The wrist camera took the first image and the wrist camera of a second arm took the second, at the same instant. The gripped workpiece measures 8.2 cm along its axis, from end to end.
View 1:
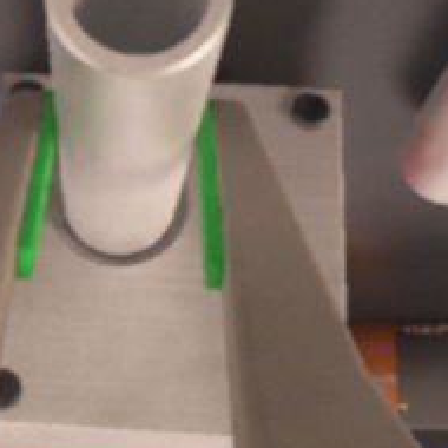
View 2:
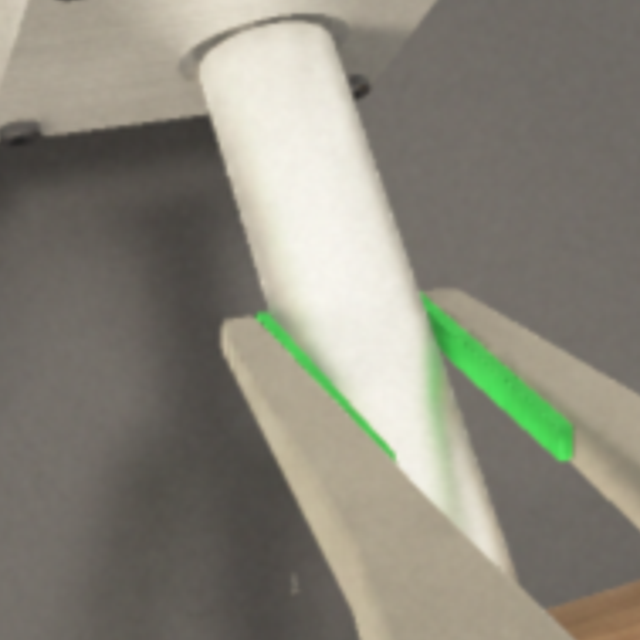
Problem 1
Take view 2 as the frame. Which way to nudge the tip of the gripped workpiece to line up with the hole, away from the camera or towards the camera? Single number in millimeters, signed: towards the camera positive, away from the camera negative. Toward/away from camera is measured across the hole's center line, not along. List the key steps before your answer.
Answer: View 2: tip at (265, 58), hole at (263, 50)
View 1: tip at (119, 200), hole at (118, 200)
Let g be the gap along the axis, d the offset away from view 2's camera, and s the offset to the right in view 2
s ≈ 0.0 mm
In view 2 it looks 1.1 mm out along the axis: 0.94 g + 0.34 d = 1.1
In view 1 it looks -0.1 mm out along the axis: 0.38 g + 0.88 d - 0.29 s = -0.1
Solving: g = 1.4 mm, d = -0.7 mm
Final answer: -0.7

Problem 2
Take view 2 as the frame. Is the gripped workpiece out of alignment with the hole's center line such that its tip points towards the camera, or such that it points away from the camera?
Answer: Away

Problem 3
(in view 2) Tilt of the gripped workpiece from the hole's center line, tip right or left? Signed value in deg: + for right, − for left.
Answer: -2
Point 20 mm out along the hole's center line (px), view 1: (120, 150)
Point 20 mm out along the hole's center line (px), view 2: (301, 186)
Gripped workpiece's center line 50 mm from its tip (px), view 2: (375, 401)
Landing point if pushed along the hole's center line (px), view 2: (262, 48)
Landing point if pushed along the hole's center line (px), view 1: (119, 203)

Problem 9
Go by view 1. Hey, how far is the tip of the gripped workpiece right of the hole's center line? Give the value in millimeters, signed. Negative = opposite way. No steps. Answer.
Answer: 0.2
